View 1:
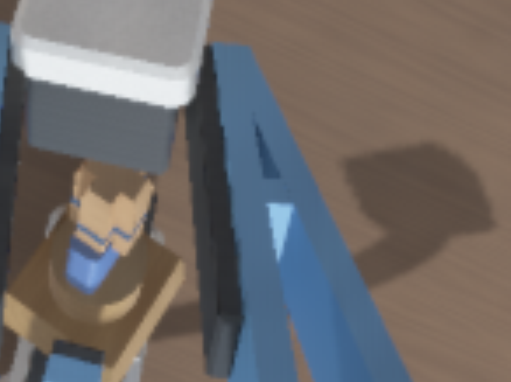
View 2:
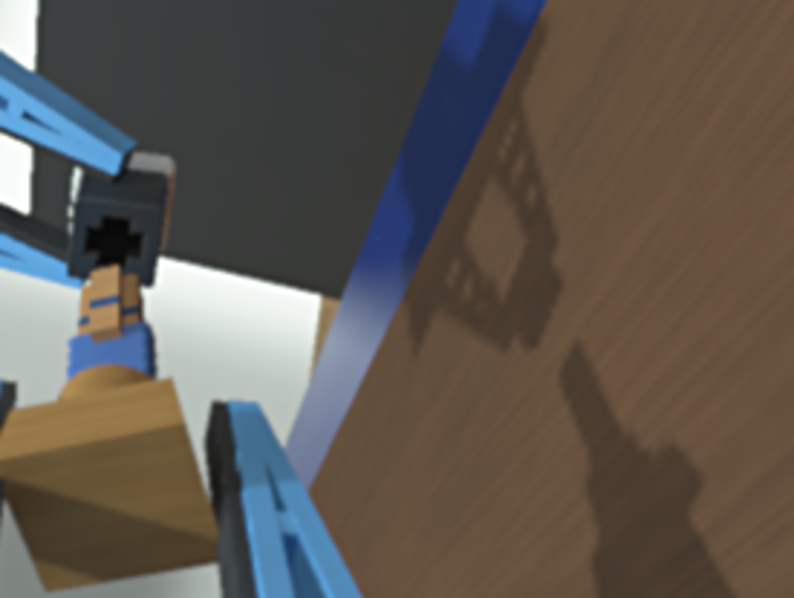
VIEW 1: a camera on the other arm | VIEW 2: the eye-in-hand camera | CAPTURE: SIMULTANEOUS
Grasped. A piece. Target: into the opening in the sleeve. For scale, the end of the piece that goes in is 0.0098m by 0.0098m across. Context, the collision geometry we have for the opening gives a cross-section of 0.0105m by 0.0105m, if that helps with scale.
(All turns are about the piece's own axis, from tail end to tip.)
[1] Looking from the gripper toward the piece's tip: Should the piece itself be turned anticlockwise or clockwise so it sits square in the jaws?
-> Clockwise
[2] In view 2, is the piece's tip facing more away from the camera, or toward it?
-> Away
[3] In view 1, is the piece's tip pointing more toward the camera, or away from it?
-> Toward
